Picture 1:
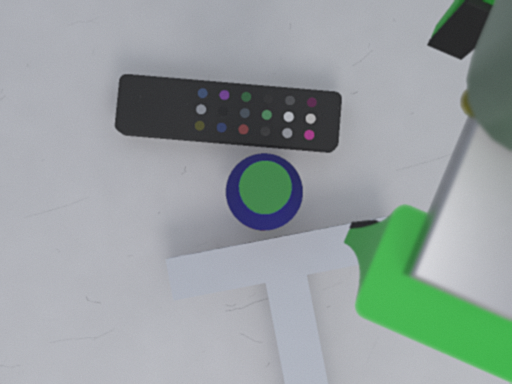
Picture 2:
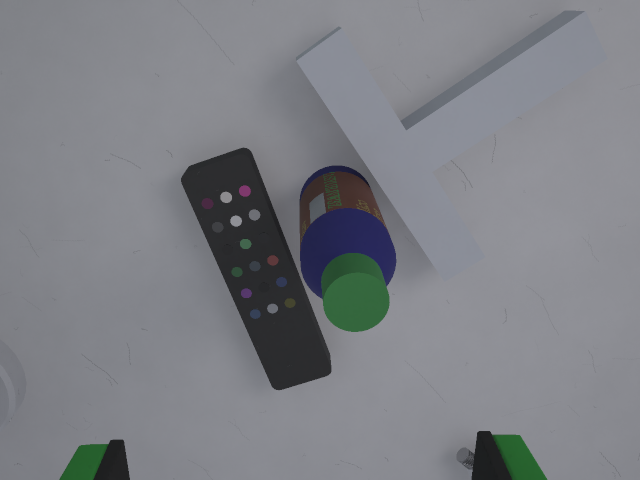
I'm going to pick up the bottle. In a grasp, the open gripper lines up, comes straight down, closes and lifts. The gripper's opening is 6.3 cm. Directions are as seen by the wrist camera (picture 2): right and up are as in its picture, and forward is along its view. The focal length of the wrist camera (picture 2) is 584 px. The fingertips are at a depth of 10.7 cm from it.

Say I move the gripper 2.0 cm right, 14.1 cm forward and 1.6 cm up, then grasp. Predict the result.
It's held firmly, and lifts cleanly.

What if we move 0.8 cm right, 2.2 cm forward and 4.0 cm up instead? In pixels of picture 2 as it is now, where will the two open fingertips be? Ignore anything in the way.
(200, 244) and (486, 240)

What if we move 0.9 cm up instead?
(128, 415) and (473, 407)

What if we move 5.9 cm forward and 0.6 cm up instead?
(197, 364) and (418, 360)

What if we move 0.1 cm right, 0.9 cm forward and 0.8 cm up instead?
(148, 408) and (465, 401)

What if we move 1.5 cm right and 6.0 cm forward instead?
(250, 383) and (470, 379)
